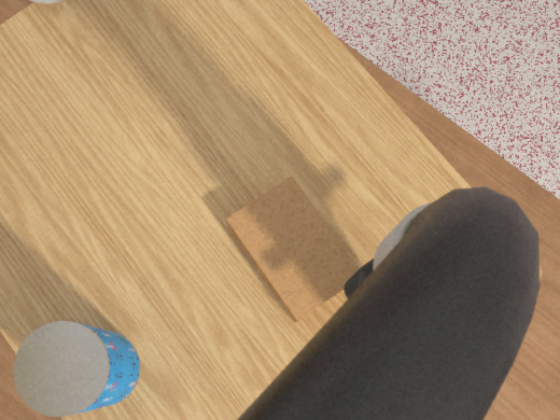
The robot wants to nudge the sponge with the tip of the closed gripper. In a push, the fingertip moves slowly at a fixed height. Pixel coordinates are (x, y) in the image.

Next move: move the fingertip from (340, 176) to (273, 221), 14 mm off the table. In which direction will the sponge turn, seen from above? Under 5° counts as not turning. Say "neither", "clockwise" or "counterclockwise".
counterclockwise
